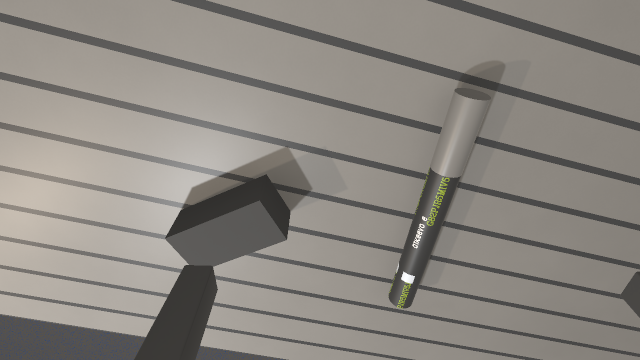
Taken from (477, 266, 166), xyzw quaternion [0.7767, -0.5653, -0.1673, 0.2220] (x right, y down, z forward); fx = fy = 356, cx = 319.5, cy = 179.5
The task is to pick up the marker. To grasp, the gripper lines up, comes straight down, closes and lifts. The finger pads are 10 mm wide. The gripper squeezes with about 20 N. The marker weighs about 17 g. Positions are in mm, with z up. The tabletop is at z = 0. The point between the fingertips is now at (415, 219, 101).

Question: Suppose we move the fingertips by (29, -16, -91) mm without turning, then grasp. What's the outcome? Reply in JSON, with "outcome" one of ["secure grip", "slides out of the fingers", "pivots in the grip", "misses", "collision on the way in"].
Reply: {"outcome": "slides out of the fingers"}
